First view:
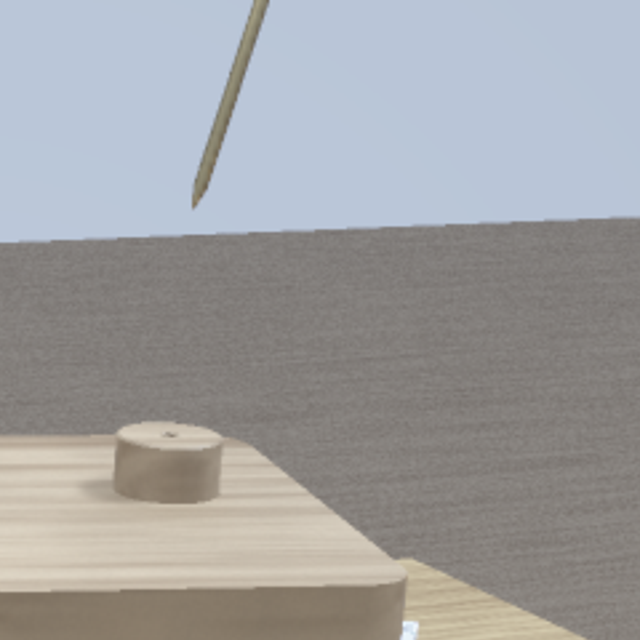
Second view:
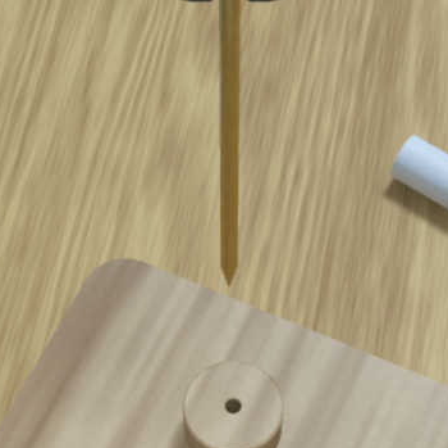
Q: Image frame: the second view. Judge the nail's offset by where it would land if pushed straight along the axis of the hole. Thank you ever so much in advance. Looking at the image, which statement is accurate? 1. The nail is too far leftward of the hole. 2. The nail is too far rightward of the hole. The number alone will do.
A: 1
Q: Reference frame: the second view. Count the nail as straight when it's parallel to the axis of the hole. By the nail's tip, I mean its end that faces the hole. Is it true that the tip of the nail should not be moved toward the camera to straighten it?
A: Yes
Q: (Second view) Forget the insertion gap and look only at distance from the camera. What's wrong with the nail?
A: Too far from the camera.
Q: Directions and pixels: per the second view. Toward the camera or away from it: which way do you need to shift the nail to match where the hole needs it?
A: Toward
